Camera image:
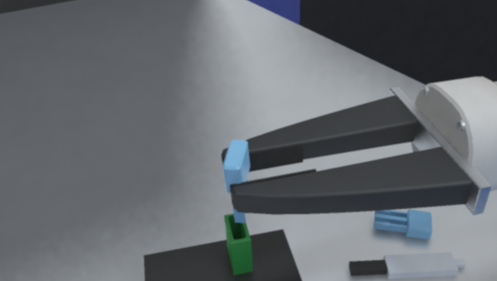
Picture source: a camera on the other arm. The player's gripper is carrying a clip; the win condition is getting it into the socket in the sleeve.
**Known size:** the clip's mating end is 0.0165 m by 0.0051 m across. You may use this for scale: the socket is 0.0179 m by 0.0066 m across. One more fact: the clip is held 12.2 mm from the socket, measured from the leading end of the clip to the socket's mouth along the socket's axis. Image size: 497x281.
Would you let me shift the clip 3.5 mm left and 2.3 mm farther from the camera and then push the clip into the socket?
Not yet. Swing the clip's top 2° right and 4° farther from the camera, pivoting on its bottom. Roll it 21° counterclockwise, as seen from its top. Then make that move, and push it straight in.
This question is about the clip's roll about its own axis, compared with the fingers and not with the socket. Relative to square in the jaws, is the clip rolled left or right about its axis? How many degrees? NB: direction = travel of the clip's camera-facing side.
left, 21°
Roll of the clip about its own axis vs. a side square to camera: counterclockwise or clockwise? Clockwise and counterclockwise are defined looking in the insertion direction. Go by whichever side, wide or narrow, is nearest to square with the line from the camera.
clockwise
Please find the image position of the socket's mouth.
(237,226)
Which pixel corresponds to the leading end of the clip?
(242,211)
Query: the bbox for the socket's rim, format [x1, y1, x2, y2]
[228, 214, 245, 239]
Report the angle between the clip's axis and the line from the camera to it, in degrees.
44°
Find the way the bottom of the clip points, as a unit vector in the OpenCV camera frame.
[0.00, 0.74, 0.67]
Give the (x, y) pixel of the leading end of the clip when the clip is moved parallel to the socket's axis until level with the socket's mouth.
(244,229)
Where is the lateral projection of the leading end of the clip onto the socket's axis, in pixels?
(235,209)
